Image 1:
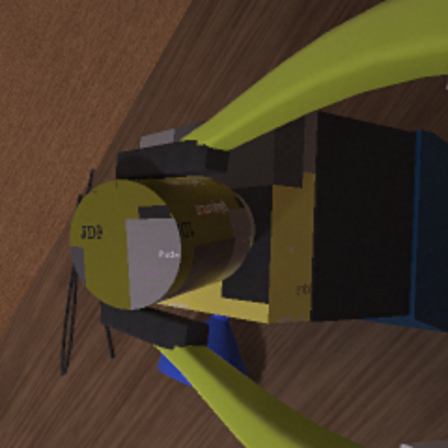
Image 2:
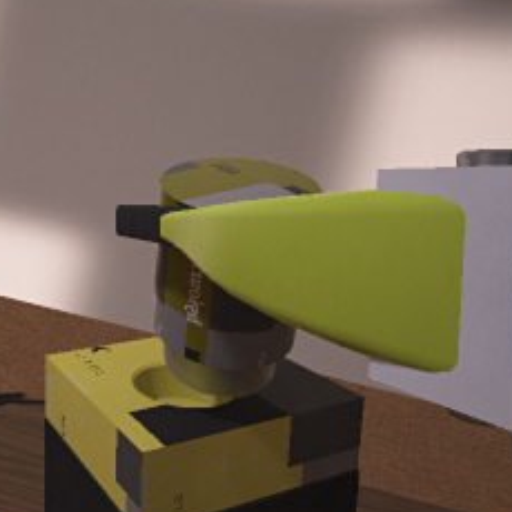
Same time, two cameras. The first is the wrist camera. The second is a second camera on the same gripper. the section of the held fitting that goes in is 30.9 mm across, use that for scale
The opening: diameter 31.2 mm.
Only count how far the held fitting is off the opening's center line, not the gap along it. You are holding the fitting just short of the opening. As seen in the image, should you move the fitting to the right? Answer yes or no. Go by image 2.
No
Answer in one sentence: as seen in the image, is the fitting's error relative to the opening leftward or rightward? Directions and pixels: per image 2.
Its error is rightward.
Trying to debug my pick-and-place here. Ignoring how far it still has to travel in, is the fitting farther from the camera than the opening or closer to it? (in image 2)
Closer
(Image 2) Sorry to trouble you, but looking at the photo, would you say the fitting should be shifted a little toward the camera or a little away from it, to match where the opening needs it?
away
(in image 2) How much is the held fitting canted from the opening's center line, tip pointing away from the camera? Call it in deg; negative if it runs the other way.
+16
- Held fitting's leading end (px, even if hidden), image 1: (211, 227)
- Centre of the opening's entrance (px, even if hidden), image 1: (201, 230)
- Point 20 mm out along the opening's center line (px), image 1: (165, 228)
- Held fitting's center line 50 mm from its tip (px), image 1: (131, 243)
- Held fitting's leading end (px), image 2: (217, 362)
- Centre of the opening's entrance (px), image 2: (183, 382)
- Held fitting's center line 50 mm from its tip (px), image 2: (235, 205)
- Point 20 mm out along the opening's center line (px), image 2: (185, 322)
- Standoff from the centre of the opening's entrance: 13.1 mm
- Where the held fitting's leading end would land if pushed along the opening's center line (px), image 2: (215, 403)
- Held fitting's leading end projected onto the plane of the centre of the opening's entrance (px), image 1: (236, 229)
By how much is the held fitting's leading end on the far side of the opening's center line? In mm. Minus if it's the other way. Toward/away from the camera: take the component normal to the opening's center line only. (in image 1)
-15.5
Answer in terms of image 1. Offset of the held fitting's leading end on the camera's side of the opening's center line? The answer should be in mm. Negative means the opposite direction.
+15.5
